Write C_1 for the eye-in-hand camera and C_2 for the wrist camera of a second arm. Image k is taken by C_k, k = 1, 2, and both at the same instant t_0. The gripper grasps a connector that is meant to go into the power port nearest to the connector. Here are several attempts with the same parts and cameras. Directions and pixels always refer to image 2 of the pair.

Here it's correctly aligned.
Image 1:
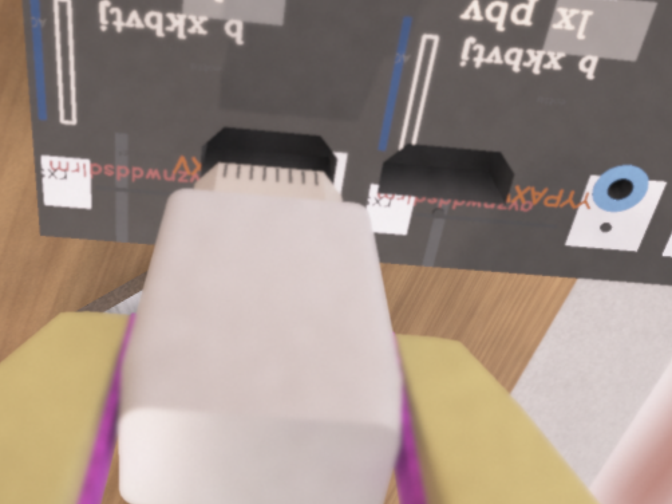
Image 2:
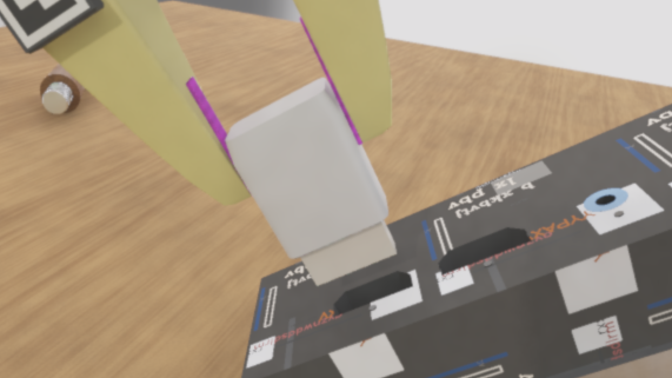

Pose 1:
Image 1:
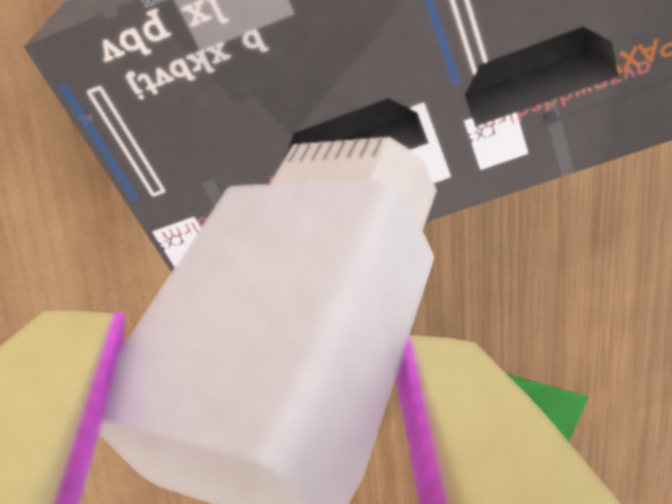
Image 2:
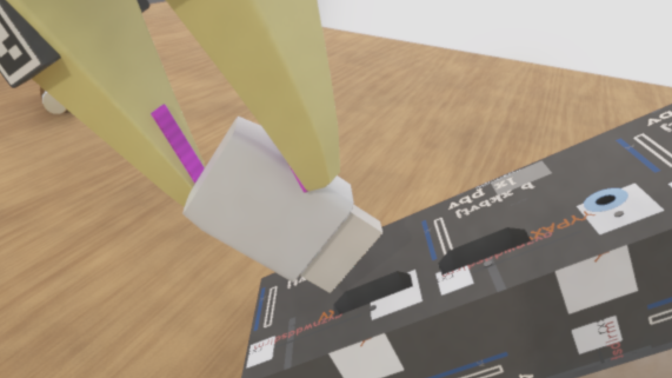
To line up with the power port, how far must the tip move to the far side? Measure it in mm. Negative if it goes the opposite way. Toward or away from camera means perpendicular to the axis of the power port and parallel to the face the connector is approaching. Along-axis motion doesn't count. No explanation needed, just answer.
-2.6

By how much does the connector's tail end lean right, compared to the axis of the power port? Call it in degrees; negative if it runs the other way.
-28.1
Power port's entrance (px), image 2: [371, 291]
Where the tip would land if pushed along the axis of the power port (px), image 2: [371, 286]
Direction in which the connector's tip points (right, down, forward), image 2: [0.83, 0.46, 0.32]
